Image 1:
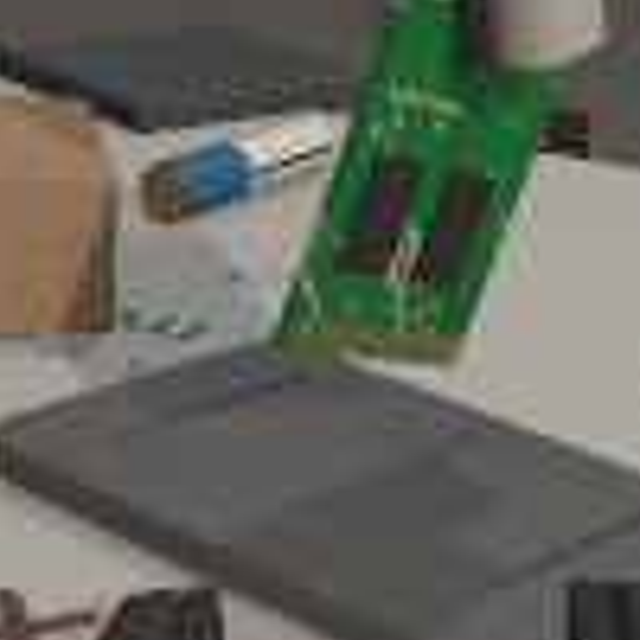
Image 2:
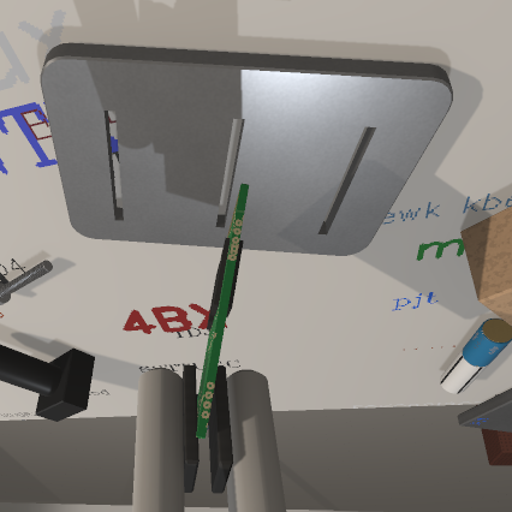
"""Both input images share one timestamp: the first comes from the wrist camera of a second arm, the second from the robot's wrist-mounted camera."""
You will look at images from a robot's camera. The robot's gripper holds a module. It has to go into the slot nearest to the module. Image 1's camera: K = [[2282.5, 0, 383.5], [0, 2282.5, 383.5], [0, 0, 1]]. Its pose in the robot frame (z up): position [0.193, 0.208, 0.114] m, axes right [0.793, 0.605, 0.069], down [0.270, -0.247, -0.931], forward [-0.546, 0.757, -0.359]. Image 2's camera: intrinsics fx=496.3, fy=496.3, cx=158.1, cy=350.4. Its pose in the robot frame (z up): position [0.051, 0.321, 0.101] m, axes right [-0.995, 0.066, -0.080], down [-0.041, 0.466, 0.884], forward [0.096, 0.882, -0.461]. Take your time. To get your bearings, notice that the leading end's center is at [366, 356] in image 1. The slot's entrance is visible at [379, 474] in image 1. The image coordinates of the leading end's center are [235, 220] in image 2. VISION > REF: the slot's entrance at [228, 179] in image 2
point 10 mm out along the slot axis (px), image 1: [385, 396]
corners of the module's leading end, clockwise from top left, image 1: [270, 343], [443, 363], [453, 368], [280, 348]
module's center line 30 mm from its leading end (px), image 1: [457, 113]
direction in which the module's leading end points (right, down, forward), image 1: [-0.35, 0.92, 0.19]
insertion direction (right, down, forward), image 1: [-0.07, 0.93, 0.36]
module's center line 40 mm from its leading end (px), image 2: [204, 394]
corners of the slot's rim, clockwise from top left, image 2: [233, 118], [245, 119], [224, 227], [215, 227]
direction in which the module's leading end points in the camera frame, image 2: [0.19, -0.97, 0.17]
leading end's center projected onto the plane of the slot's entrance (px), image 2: [235, 172]
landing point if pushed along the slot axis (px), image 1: [357, 475]
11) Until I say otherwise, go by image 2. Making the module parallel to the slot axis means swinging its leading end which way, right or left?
left
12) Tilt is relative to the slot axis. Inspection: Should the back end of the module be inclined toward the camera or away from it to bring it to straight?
The back end should be inclined 17° toward the camera.
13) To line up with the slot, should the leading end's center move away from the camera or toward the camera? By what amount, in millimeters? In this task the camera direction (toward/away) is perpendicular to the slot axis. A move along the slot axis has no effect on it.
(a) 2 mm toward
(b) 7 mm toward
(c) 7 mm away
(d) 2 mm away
d
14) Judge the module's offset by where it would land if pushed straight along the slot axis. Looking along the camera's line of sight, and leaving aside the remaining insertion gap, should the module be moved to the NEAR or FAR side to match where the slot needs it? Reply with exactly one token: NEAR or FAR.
FAR
